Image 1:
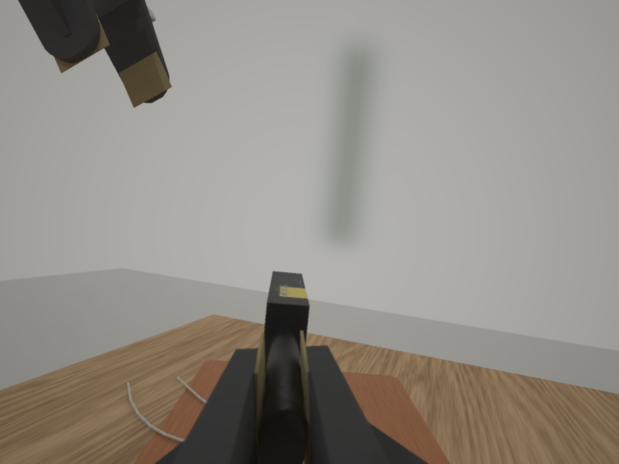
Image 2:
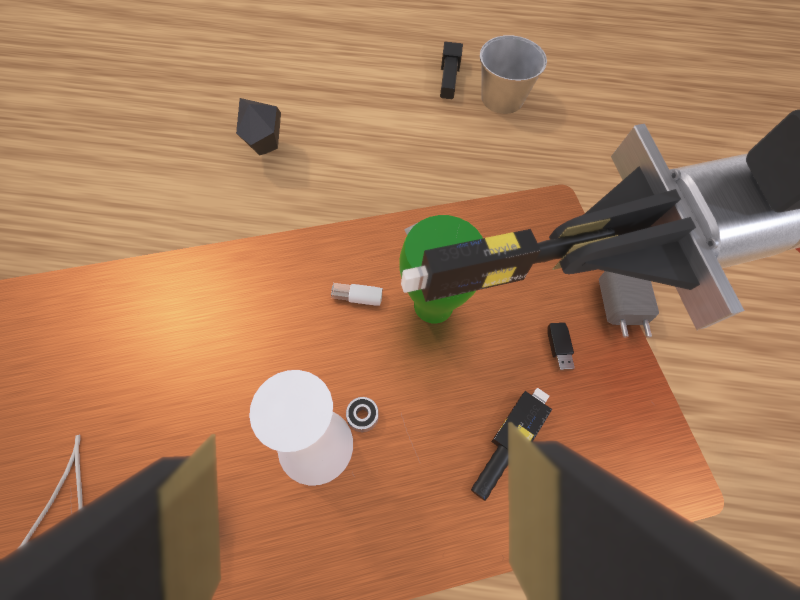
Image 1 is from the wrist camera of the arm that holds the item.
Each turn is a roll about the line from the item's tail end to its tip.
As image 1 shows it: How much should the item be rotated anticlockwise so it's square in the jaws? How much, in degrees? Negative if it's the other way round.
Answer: +7
